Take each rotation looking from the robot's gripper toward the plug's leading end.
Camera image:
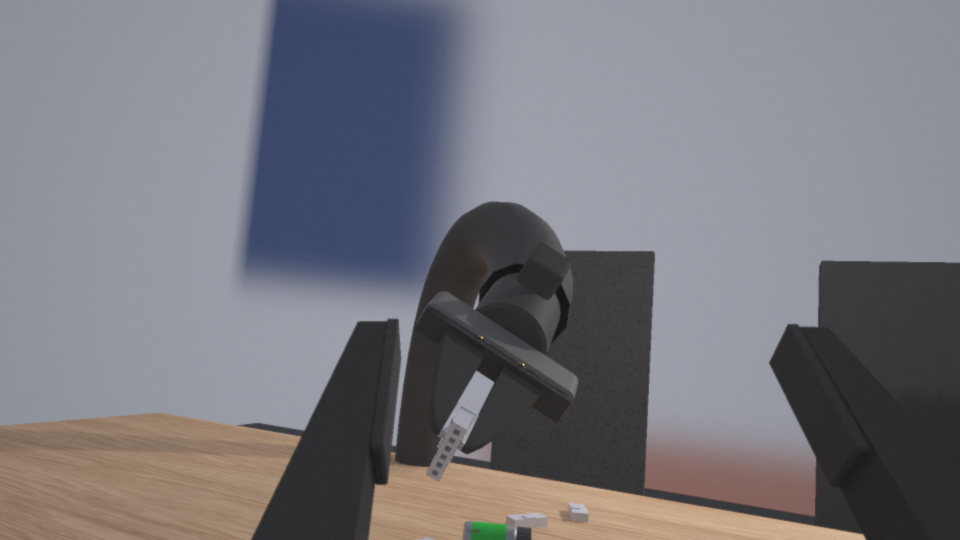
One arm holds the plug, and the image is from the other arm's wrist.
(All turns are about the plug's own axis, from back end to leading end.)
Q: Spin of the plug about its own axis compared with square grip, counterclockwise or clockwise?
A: Clockwise
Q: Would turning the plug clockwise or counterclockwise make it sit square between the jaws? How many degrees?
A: Counterclockwise, 5 deg
